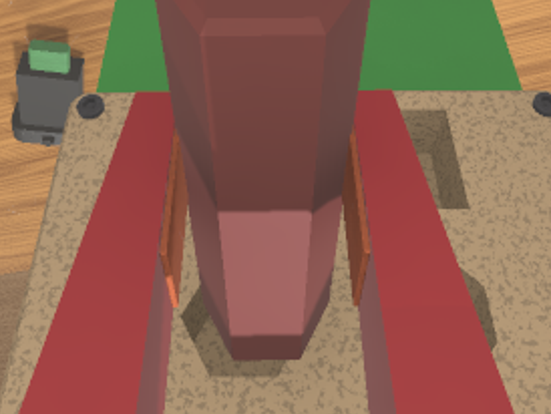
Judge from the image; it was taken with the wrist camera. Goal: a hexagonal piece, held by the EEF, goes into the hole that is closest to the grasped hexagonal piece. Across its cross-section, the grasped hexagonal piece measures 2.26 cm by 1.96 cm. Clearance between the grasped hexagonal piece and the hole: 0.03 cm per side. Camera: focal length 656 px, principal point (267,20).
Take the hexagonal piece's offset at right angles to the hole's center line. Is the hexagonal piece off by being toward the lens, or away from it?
Away from the lens, 1.4 mm.
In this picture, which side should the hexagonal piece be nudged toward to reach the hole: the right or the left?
It should be nudged toward the left.
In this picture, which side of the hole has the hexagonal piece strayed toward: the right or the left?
It has strayed toward the right.
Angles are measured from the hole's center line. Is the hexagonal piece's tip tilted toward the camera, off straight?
Yes.
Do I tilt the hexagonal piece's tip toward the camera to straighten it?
No.
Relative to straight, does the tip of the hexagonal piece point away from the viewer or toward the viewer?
toward
